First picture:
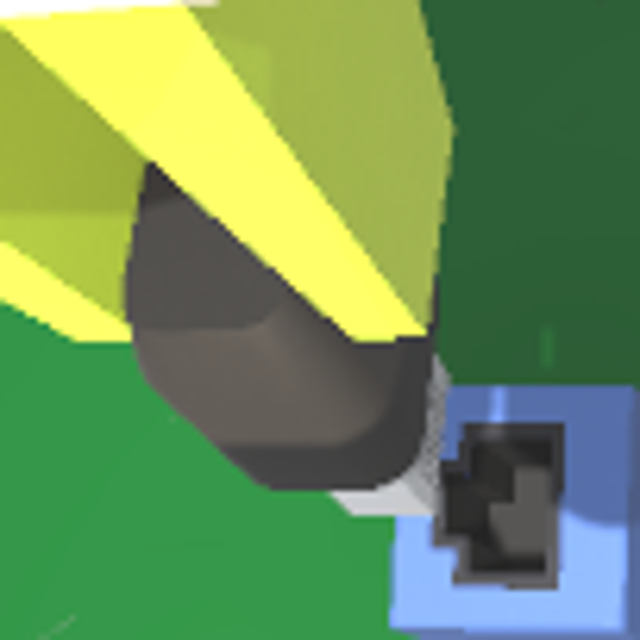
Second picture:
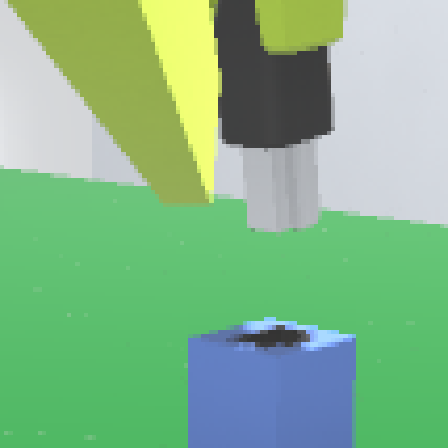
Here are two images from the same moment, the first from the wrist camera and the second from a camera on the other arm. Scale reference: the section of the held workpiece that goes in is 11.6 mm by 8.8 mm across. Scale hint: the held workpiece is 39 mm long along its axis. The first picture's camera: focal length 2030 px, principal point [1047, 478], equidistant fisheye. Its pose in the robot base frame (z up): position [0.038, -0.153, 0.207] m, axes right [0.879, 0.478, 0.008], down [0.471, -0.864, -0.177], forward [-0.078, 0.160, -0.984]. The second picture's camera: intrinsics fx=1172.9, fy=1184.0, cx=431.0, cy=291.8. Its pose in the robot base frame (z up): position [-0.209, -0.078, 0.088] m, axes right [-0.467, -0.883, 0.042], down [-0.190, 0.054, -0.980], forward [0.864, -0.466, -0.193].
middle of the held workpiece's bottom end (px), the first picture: [402, 446]
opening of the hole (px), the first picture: [509, 505]
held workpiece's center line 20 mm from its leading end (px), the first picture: [317, 346]
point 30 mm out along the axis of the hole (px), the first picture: [406, 437]
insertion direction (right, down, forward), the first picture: [-0.01, 0.18, 0.98]
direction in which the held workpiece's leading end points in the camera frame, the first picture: [0.00, 0.33, 0.95]
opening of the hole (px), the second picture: [273, 336]
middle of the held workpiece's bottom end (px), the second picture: [285, 223]
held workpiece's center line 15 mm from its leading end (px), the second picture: [278, 137]
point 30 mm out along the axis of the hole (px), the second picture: [276, 168]
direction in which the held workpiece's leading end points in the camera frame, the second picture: [0.04, 0.95, 0.32]
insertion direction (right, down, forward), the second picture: [-0.04, 0.98, 0.19]
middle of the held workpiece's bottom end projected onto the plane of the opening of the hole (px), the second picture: [283, 340]
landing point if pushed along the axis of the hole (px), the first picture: [473, 492]
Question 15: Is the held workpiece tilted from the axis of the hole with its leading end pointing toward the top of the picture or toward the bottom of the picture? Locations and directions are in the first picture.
down
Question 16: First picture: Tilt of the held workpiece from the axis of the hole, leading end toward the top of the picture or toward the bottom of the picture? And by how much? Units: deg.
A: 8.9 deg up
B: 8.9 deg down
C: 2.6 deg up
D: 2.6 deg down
B
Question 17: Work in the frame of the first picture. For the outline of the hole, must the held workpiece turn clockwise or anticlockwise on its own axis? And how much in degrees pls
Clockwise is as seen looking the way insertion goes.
0.0 deg
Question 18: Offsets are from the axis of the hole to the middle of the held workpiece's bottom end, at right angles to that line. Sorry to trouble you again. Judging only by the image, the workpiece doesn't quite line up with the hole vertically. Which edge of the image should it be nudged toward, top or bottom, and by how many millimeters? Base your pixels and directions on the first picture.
Bottom, 1.2 mm
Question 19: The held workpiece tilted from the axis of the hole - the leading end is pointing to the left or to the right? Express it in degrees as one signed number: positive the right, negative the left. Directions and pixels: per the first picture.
0.5
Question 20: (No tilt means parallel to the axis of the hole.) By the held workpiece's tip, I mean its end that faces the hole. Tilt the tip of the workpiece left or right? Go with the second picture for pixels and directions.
Left
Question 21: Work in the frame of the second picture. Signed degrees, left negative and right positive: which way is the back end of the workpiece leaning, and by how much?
-5.4°
